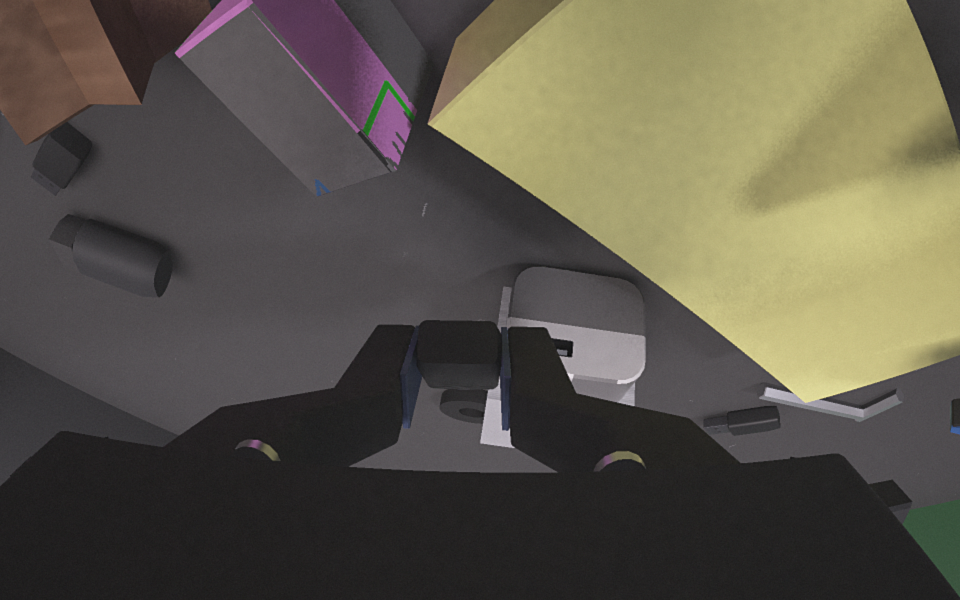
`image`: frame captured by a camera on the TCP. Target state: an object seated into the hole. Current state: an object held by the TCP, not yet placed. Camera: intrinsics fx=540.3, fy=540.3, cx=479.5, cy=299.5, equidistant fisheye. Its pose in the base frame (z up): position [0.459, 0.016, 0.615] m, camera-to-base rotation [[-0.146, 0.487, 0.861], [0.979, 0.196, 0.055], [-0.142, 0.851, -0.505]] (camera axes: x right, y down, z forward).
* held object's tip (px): [464, 379]
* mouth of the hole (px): [549, 346]
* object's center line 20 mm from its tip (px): [461, 361]
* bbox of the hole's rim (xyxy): [524, 334, 573, 357]
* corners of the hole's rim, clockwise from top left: [526, 334], [573, 341], [572, 357], [524, 351]
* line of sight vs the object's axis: 10°
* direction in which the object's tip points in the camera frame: [0.01, 0.32, 0.95]
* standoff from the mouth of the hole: 6.6 mm
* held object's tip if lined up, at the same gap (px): [553, 334]
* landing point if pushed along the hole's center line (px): [464, 390]
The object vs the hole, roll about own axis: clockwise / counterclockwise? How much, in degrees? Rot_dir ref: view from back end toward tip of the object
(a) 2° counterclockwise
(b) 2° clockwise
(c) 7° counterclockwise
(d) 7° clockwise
c
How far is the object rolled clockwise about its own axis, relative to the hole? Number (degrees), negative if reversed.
-7
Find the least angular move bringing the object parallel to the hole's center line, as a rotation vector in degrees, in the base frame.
[1, -12, -1]
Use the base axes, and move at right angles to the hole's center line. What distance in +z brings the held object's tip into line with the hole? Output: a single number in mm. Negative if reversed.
-15.1
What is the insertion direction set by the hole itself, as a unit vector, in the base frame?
[0.99, 0.11, 0.00]
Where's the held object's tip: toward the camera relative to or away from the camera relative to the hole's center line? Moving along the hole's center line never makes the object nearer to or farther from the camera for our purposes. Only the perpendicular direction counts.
toward
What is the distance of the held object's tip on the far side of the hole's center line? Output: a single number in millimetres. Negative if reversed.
-16.5
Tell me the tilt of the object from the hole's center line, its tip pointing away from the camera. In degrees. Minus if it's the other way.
12
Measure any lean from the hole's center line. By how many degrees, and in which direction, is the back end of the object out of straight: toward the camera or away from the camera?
12°, toward the camera
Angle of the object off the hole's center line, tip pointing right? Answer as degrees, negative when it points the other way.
0
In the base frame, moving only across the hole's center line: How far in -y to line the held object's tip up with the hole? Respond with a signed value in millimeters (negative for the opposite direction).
-19.3
